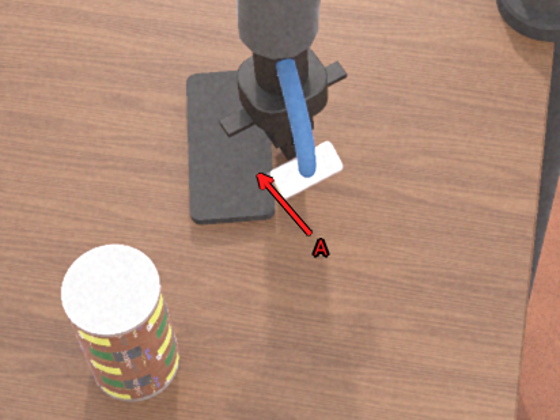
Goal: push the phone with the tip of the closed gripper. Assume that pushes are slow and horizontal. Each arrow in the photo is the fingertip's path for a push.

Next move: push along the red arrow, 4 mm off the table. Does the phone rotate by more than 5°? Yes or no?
Yes
